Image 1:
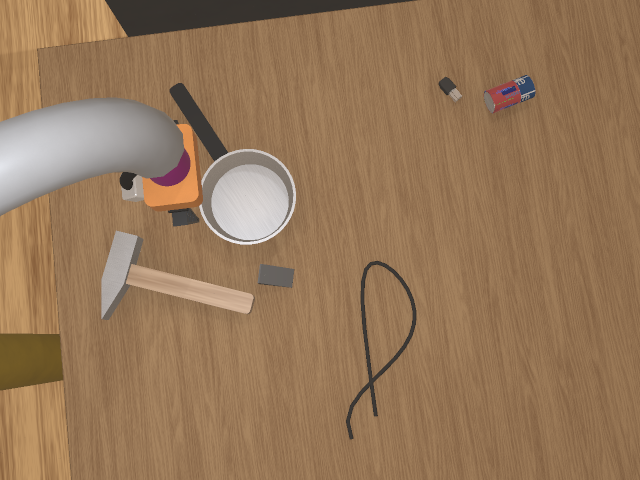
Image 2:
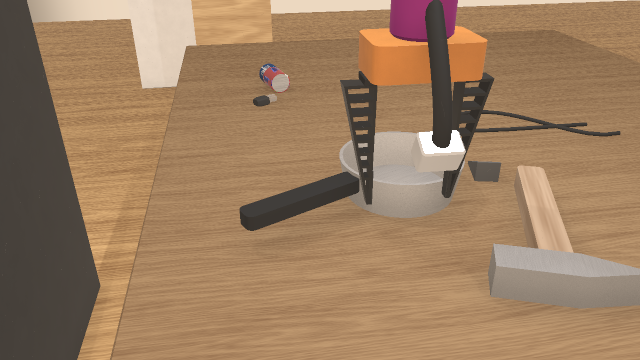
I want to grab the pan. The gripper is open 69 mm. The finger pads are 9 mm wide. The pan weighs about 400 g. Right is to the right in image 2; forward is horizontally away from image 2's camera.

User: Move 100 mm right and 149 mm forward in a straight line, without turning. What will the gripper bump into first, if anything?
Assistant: The pan
